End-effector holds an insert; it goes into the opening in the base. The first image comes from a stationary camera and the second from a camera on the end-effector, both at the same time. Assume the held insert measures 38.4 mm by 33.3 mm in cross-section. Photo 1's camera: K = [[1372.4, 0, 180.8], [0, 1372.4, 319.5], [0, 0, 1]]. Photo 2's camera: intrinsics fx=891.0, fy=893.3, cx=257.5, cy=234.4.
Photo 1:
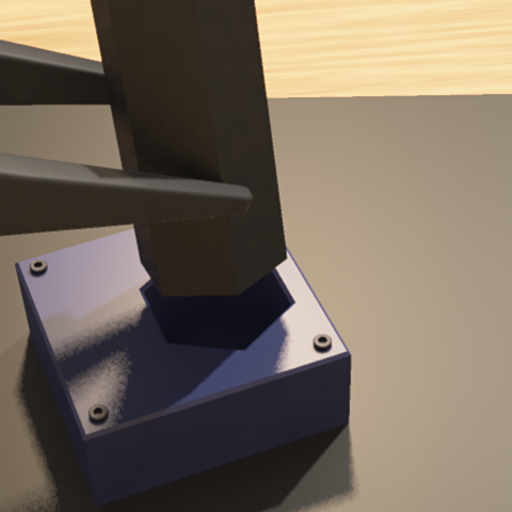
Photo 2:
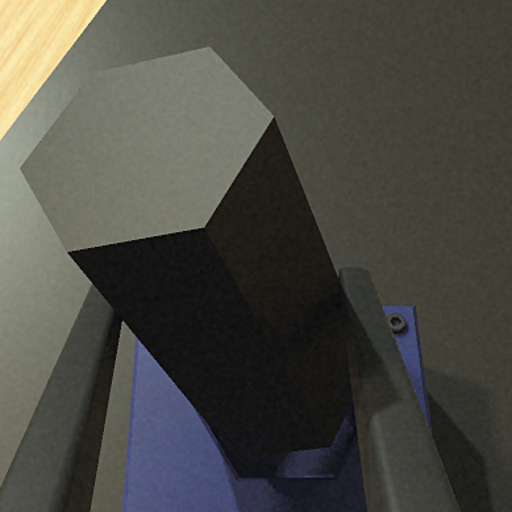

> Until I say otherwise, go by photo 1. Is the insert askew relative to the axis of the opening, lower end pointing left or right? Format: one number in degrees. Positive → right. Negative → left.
4

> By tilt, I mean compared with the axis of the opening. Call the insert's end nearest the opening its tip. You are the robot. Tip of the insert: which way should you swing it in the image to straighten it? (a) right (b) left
b

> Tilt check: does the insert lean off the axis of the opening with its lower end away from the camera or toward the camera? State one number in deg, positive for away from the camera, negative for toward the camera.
-15

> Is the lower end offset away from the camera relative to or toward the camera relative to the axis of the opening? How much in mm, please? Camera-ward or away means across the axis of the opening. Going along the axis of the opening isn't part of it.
1.1 mm away

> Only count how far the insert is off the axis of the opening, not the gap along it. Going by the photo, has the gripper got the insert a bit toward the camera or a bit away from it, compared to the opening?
A bit away from the camera, 1.1 mm.
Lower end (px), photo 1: (212, 260)
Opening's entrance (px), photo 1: (216, 295)
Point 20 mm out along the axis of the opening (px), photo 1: (212, 240)
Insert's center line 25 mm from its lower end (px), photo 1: (198, 172)
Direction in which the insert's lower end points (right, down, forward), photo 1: [0.15, 0.84, 0.53]
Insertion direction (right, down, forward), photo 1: [0.07, 0.68, 0.73]
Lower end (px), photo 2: (280, 375)
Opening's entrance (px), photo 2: (284, 400)
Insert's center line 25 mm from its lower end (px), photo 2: (246, 317)
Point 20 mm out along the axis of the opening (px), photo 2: (286, 358)
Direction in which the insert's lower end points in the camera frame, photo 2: [0.28, 0.56, 0.78]
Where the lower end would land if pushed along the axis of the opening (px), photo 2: (279, 400)
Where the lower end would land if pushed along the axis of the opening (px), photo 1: (215, 292)

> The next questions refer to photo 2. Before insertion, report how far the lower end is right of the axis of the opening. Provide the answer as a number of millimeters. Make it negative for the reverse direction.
-1.1

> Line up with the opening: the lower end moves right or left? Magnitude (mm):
1.1 mm right
